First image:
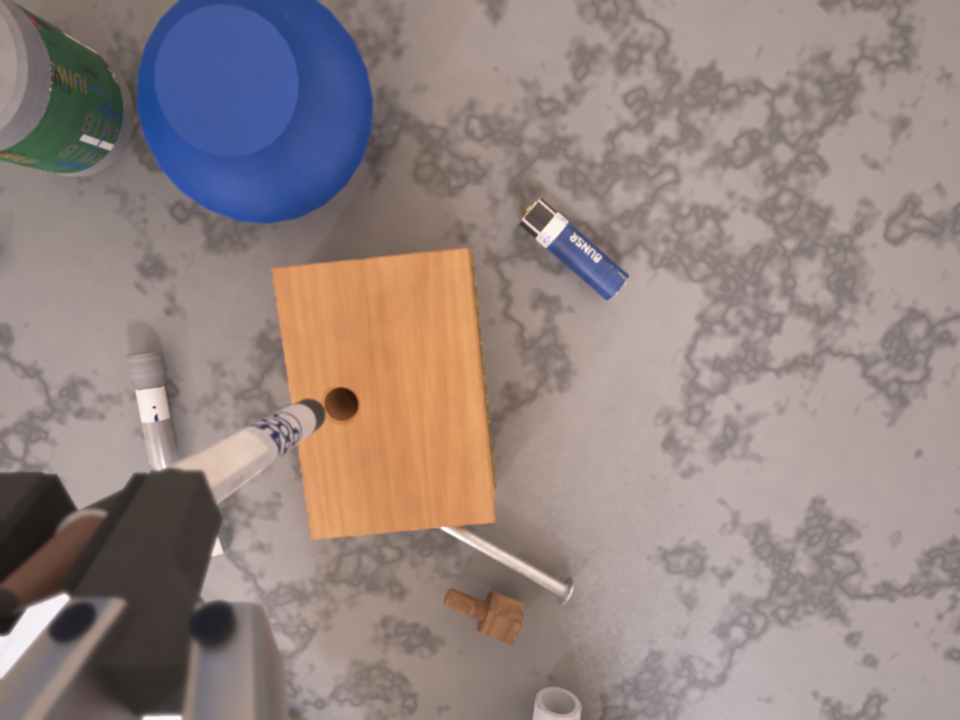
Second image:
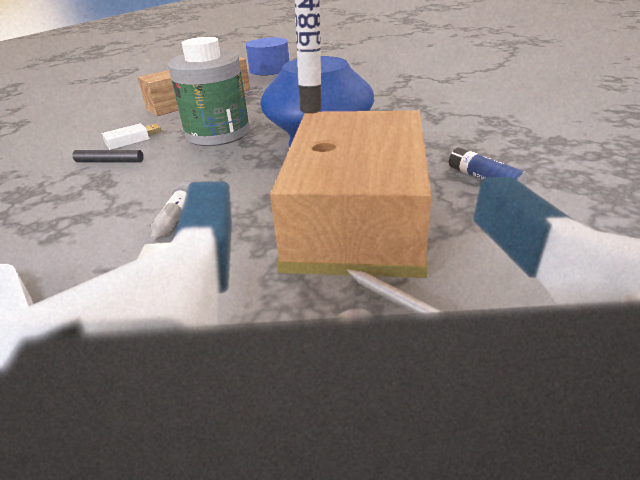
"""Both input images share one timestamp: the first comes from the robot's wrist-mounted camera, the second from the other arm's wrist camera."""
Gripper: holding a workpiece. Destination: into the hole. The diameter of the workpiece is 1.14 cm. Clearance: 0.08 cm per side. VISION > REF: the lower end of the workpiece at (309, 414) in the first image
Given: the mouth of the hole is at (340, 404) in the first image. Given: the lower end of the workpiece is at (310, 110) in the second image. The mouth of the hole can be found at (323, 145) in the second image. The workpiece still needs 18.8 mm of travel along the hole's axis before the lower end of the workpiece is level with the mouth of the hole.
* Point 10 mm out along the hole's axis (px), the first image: (334, 410)
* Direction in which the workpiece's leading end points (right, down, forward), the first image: [-0.02, -0.07, 1.00]
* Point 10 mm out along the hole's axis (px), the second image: (322, 128)
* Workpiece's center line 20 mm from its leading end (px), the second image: (309, 70)
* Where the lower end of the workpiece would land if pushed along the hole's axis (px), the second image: (313, 144)
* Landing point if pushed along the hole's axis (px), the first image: (324, 403)
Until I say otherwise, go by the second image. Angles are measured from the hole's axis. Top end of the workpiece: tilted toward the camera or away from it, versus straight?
Away
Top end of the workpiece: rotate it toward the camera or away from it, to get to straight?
Toward
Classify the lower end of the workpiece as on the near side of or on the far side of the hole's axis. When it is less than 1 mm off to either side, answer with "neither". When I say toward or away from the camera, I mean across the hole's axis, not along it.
Far side
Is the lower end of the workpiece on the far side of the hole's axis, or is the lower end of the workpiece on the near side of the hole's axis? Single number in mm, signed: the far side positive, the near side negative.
2.2
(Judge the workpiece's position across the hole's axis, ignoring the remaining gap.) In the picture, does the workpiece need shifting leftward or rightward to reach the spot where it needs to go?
It needs shifting rightward.
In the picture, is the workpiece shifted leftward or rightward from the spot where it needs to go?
It's shifted leftward.
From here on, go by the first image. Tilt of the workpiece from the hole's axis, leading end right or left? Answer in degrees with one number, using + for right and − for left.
-1
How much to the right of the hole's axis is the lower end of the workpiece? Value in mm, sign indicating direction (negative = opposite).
-6.1
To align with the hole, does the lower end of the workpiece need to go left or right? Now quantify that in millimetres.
6.1 mm right
